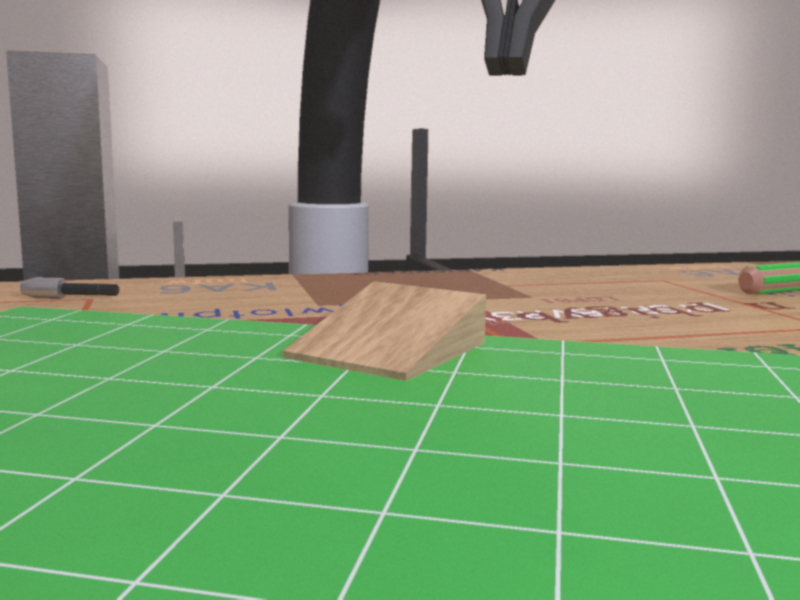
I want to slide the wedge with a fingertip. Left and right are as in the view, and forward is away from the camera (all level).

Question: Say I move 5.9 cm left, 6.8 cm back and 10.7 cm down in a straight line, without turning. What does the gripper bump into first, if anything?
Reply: The wedge
